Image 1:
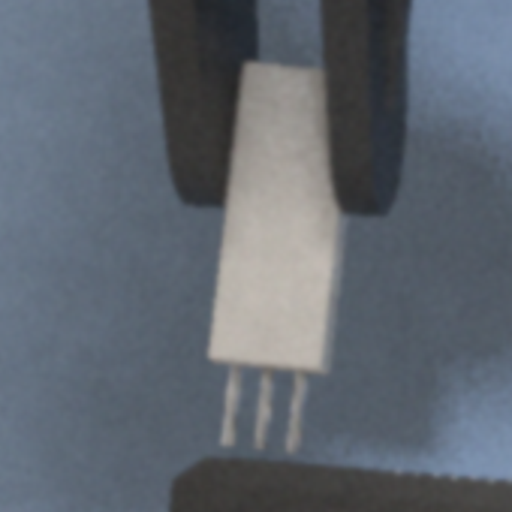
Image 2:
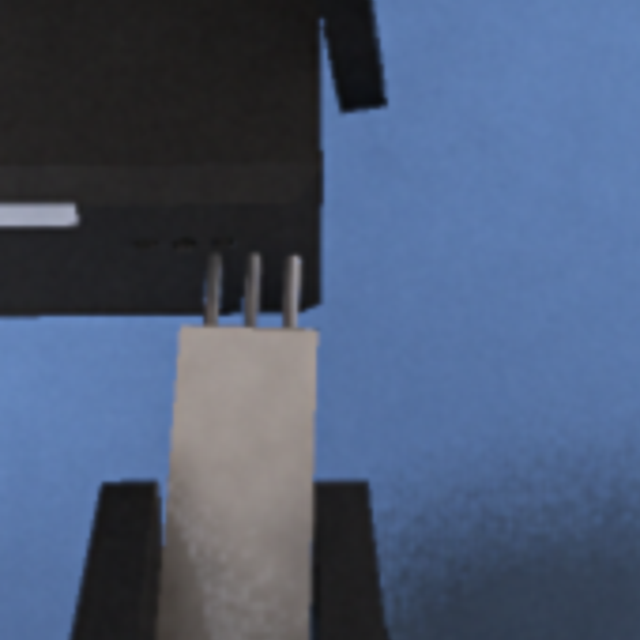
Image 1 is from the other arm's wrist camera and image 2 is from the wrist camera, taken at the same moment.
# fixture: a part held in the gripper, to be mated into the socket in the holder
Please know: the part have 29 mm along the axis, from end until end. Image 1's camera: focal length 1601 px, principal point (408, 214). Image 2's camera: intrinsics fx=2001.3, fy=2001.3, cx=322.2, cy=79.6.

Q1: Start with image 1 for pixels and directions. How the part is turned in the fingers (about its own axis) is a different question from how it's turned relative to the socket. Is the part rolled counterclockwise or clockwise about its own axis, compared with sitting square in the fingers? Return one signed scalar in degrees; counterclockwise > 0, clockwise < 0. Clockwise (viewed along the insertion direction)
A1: 0
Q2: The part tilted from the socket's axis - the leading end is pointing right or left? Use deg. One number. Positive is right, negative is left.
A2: -2
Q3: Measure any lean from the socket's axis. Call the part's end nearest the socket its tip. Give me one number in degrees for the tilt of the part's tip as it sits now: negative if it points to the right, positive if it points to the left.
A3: +2°
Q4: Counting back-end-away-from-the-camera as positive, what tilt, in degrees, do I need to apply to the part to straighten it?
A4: 3 degrees
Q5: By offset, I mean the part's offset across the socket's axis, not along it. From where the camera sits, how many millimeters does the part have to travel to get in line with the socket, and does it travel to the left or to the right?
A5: 4.3 mm, to the right
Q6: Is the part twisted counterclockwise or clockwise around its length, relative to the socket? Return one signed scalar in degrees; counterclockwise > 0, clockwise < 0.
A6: -1
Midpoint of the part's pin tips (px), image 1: (260, 448)
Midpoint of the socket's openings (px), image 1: (316, 464)
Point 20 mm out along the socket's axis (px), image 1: (339, 201)
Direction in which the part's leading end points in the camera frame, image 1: [-0.11, 0.99, -0.10]
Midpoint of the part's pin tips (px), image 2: (253, 258)
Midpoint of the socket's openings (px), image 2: (184, 244)
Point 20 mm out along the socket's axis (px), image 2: (175, 532)
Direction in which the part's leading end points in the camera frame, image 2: [0.02, -0.78, 0.62]
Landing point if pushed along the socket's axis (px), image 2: (253, 247)
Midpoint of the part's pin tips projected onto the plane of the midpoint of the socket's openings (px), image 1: (258, 460)
